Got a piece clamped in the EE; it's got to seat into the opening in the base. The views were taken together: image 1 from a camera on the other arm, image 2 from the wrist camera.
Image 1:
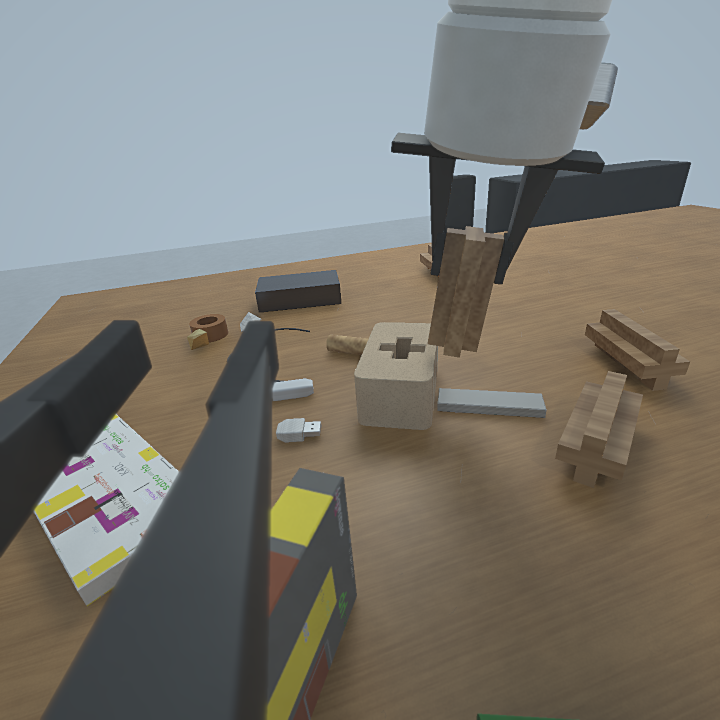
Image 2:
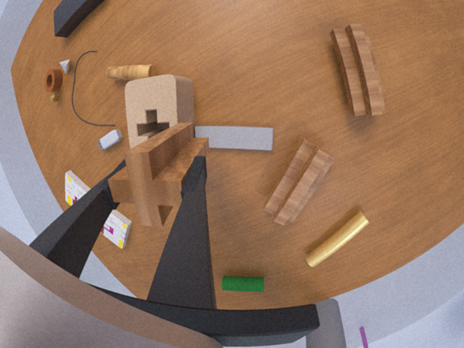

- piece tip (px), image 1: [452, 344]
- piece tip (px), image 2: [187, 144]
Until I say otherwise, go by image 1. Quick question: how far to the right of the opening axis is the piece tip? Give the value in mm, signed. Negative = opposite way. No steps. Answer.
37.5
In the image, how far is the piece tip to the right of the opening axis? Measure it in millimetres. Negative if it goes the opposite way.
37.5
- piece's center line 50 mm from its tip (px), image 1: [465, 280]
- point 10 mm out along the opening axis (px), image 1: [401, 335]
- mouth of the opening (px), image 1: [402, 347]
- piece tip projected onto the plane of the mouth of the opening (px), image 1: [451, 356]
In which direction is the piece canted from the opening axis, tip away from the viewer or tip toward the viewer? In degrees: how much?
away, 1 deg
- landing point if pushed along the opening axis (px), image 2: [191, 142]
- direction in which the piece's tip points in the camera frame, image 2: [0.01, -0.39, 0.92]
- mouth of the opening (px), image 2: [152, 129]
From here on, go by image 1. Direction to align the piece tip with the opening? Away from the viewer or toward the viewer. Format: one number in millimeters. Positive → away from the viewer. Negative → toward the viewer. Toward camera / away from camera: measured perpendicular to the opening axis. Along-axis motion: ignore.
13.9
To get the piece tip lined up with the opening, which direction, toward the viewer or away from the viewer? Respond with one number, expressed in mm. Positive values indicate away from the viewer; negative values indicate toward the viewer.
13.9
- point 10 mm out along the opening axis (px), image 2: [146, 131]
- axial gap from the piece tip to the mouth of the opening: 9.6 mm
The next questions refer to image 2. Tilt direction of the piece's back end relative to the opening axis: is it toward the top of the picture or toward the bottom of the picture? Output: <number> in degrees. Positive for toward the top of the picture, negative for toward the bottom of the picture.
-3
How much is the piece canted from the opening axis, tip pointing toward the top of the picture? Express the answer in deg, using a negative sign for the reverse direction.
3
